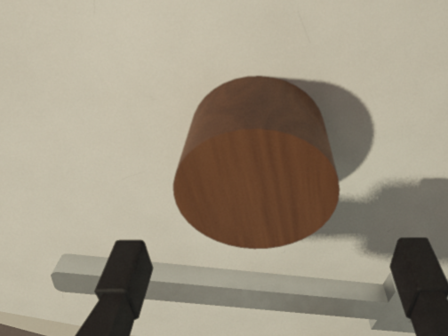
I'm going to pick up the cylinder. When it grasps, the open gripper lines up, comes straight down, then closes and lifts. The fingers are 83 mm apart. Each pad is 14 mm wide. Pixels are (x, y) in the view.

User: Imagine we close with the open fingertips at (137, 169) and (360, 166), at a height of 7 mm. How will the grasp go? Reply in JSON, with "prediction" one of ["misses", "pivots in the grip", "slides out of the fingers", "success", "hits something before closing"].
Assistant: {"prediction": "success"}
